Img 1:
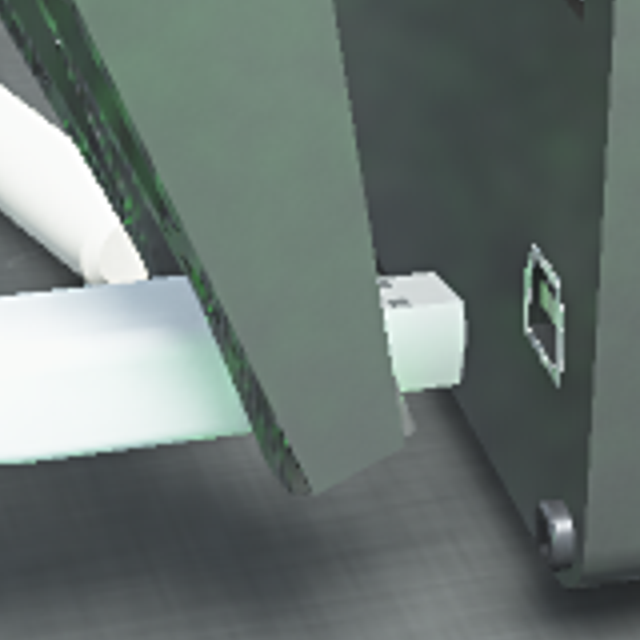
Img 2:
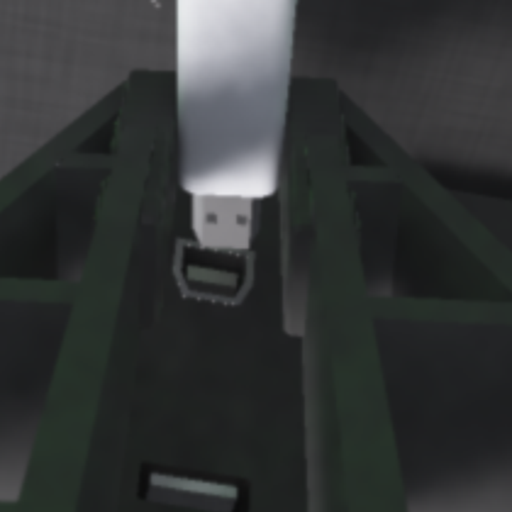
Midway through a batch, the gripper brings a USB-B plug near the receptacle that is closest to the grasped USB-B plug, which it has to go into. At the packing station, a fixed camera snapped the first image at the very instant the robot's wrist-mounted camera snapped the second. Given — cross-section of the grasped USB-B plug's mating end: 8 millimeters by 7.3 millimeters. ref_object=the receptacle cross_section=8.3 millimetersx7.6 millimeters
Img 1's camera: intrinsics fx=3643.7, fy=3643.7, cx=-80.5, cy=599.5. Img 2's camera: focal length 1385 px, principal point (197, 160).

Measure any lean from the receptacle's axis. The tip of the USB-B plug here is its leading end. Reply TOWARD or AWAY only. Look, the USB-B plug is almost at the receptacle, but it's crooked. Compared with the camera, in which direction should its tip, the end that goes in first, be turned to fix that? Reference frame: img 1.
TOWARD

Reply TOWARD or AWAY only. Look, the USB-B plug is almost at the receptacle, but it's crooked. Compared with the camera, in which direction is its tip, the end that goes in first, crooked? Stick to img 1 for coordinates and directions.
AWAY

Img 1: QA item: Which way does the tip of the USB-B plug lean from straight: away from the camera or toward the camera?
The tip leans 11° away from the camera.
